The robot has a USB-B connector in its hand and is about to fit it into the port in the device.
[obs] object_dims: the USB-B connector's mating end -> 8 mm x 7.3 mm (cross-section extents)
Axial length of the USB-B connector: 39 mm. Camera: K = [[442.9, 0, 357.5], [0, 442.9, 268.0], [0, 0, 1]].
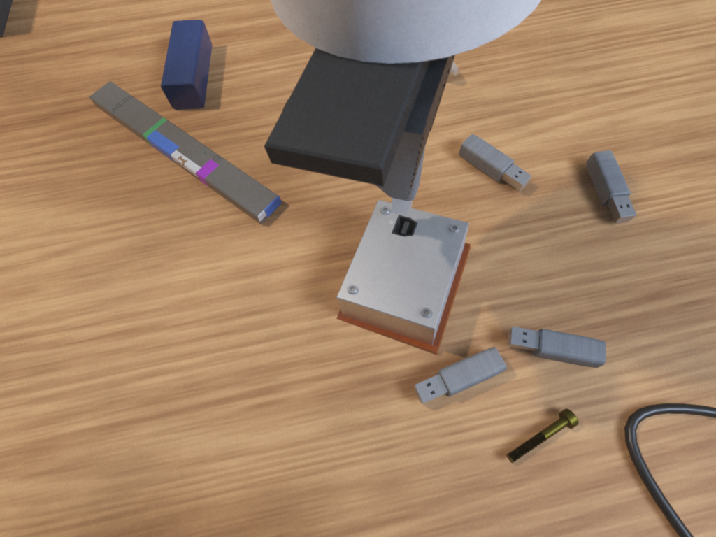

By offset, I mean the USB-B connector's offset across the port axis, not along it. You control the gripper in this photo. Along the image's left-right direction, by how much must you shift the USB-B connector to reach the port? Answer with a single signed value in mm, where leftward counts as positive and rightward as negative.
-1.2 mm
